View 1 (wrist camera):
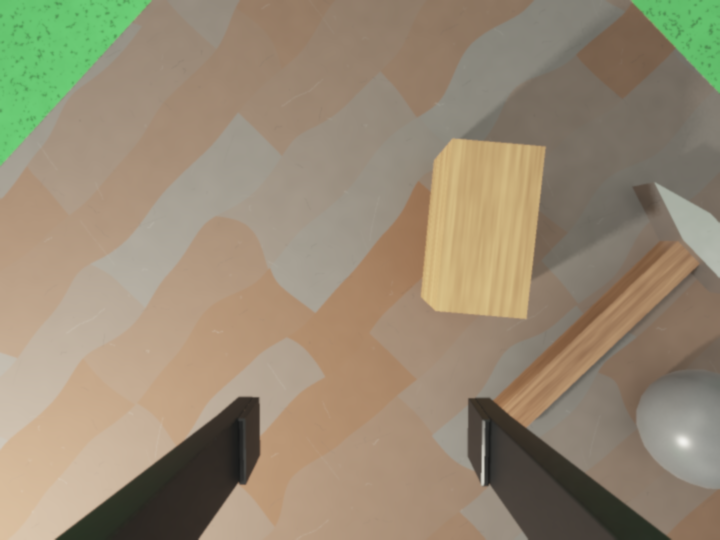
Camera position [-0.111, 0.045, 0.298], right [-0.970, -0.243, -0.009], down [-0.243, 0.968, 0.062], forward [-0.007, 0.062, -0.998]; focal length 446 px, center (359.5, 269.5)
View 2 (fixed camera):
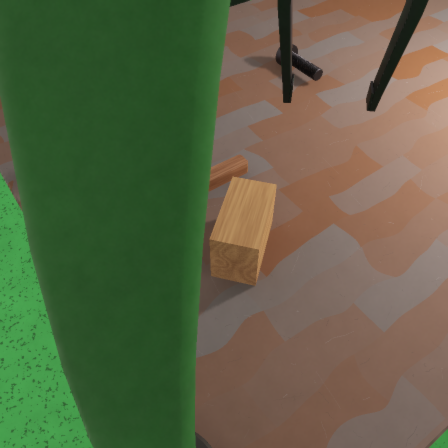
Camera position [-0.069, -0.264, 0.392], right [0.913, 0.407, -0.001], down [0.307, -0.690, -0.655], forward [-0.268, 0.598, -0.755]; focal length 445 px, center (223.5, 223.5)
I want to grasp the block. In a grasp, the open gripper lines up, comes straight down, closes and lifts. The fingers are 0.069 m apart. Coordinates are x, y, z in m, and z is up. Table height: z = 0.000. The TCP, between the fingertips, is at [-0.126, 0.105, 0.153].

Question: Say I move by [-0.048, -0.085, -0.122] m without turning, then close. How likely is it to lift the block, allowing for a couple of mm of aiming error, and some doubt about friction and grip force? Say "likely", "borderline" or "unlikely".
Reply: likely

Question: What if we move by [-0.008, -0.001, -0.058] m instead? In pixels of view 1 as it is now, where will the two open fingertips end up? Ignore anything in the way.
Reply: [306, 375] and [455, 376]

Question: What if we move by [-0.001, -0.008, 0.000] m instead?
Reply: [268, 404] and [476, 405]
